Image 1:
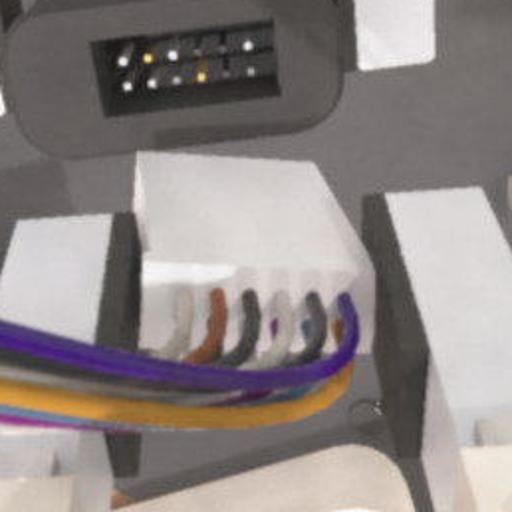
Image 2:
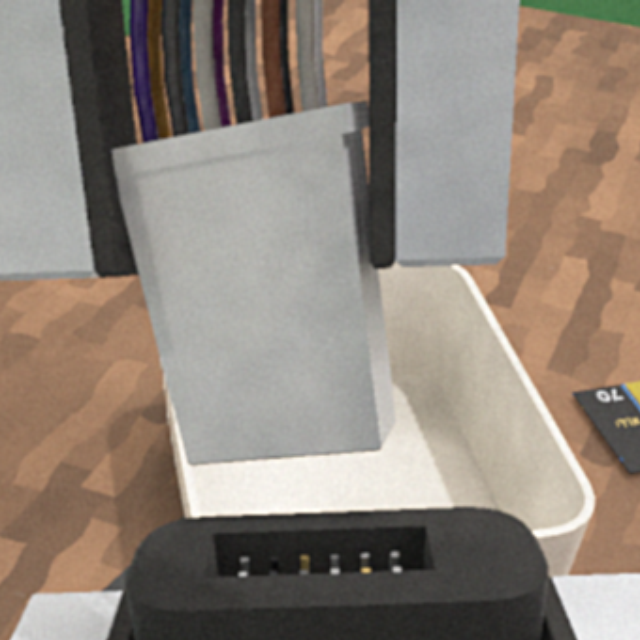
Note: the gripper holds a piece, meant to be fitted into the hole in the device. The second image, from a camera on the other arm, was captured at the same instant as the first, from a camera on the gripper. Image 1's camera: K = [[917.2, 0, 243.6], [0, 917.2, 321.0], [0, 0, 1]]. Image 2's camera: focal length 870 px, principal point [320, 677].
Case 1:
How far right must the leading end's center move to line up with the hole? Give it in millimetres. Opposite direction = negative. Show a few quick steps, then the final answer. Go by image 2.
Leading end at [292, 445], hole at [318, 550]
Gap along the axis ≈ 5.6 mm
Pushed straight in, it lands at [295, 494]
Its miss has a component of 20.5 px left
Scale that way ≈ 9.64 px/mm
Offset = 20.5 / 9.64 = 2.1 mm
Answer: 2.1
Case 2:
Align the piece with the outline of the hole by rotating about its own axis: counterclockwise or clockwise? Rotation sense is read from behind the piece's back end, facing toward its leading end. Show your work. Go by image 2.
Across its leading end, its midline runs from [201, 452] to [389, 437]
Matched to the hole, that would run from [196, 460] to [390, 429]
So it's rolled about 14° clockwise
Answer: Counterclockwise
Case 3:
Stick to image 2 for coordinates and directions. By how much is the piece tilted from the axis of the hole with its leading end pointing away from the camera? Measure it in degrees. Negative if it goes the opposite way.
-4
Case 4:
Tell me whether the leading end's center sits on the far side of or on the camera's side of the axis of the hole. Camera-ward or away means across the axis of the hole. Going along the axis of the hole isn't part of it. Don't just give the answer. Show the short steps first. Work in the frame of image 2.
Image 2: leading end at [292, 445], hole at [318, 550]
Image 1: leading end at [223, 189], hole at [186, 69]
Let g be the gap along the axis, d the offset away from image 2's camera, and s the offset to the right in image 2
s ≈ -2.1 mm
In image 2 it looks 11.2 mm out along the axis: 0.89 g + 0.46 d + 0.01 s = 11.2
In image 1 it looks 13.0 mm out along the axis: 0.23 g + 0.92 d + 0.32 s = 13.0
Solving: g = 5.7 mm, d = 13.4 mm
Answer: Far side
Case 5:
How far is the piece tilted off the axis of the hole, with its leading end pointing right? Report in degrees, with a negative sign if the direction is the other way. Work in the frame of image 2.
7
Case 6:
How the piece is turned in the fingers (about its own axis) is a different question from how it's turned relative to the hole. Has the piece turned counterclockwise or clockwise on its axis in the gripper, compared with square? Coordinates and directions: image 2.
Clockwise
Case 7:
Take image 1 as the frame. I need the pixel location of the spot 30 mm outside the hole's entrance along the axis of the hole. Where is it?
[174, 148]
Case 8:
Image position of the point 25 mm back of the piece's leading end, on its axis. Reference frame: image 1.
[256, 289]
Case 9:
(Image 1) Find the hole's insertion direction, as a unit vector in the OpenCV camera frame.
[-0.02, -0.48, 0.88]
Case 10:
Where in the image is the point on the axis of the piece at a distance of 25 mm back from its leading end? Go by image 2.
[243, 177]
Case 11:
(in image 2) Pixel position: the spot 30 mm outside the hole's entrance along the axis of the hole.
[303, 203]
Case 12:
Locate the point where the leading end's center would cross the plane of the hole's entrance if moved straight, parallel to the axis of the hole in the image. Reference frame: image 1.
[223, 174]
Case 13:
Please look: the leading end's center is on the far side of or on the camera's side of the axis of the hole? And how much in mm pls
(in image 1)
Far side, 12.6 mm
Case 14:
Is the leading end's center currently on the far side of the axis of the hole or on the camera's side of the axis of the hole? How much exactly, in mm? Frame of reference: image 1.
Far side, 12.6 mm
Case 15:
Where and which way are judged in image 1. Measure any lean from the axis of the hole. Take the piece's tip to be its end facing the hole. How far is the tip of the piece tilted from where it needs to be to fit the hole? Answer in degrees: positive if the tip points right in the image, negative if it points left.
-8°
